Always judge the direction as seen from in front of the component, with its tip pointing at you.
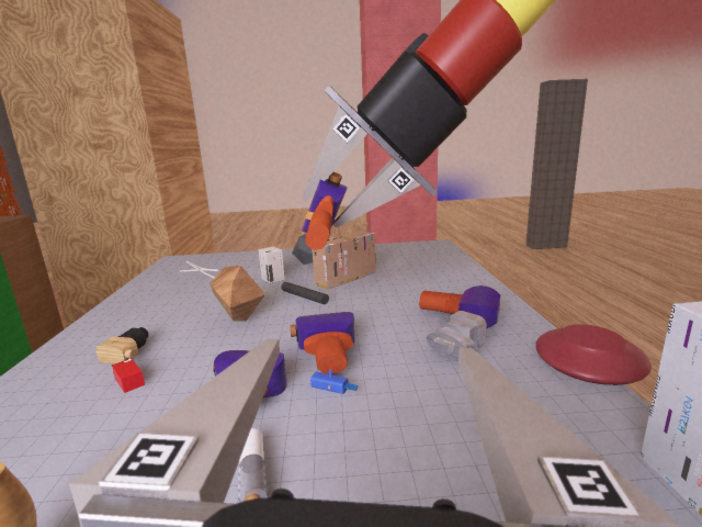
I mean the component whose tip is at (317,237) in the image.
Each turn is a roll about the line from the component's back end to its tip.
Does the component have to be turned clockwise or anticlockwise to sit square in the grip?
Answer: clockwise
